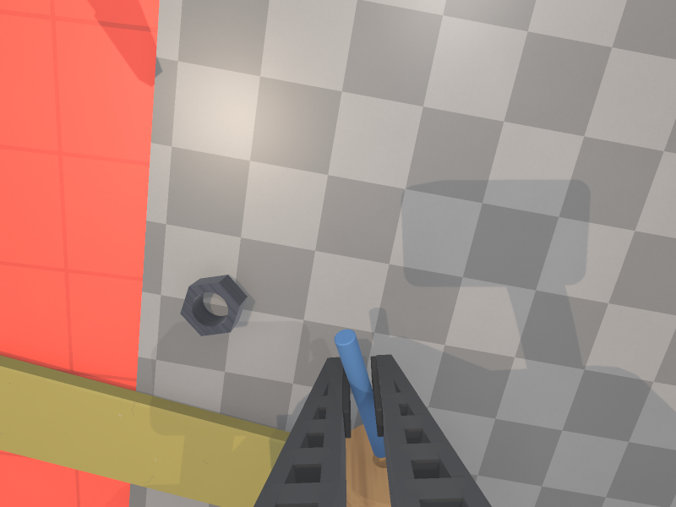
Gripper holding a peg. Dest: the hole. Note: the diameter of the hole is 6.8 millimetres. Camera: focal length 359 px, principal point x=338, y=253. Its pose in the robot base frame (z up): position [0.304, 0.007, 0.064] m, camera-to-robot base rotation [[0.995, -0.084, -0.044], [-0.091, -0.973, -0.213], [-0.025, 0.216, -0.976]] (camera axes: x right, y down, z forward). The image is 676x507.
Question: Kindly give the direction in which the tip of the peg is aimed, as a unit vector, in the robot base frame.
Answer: [0.15, -0.94, -0.31]

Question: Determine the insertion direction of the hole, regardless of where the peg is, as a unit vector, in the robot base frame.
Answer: [-0.05, -1.00, 0.00]

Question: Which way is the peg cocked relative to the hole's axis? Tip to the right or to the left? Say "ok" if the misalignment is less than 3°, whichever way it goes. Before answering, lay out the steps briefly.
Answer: Tip at x=381, y=449
30 mm back along its center line: x=359, y=383
If it were straight, that would be at x=379, y=356
The difference has a component of 19.1 px to the left
At about 3.77 px/mm, that's 19.1 / 3.77 = 5.1 mm
Its rear end leans asin(5.1 / 30) = 10° that way, so its tip points to the right
Answer: Right

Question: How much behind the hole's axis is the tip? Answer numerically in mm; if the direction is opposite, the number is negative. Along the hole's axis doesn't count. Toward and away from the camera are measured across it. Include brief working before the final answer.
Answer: Tip at x=381, y=449, hole at x=384, y=459
Gap along the axis ≈ 2.8 mm
Pushed straight in, it lands at x=381, y=457
Its miss has a component of 1.1 px away from the viewer
Scale that way ≈ 2.61 px/mm
Offset = 1.1 / 2.61 = 0.4 mm
Answer: 0.4

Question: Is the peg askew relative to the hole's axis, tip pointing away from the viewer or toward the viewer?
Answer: Away

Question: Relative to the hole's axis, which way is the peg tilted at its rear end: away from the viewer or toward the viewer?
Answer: Toward

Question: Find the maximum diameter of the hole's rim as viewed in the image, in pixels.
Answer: 23

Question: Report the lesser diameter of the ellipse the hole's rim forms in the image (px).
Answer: 18

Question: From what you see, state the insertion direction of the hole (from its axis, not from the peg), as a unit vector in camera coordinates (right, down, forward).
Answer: [0.05, 0.98, 0.21]

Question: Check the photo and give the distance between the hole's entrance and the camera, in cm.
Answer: 12.3 cm

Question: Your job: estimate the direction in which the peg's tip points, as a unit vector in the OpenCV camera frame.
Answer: [0.24, 0.84, 0.49]

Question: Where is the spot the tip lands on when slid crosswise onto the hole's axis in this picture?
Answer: x=383, y=450
